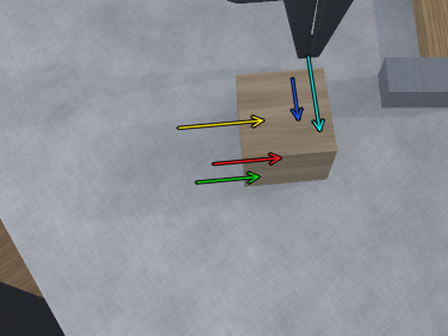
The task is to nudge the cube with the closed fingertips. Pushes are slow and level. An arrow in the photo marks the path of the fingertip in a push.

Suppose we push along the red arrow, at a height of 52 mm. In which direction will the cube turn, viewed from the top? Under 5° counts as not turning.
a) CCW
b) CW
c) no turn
a
